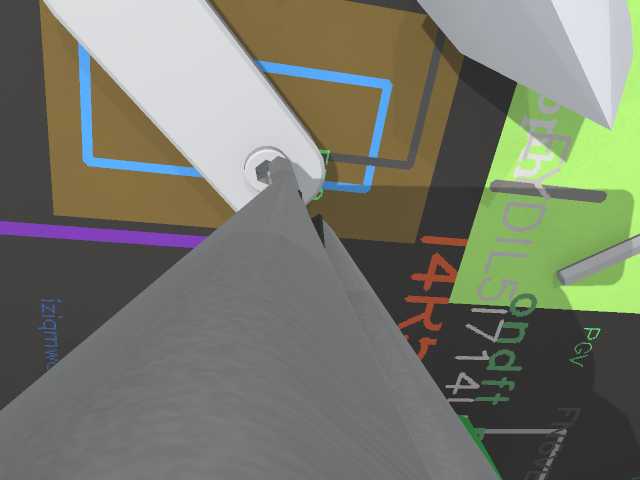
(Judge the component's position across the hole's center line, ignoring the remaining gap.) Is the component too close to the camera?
Yes.
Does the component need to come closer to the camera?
No.
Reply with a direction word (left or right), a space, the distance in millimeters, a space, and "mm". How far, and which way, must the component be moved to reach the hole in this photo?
left 2.6 mm
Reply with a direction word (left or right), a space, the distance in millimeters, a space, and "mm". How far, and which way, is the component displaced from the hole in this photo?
right 2.6 mm
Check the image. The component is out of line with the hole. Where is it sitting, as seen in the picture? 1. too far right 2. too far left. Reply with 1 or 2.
1
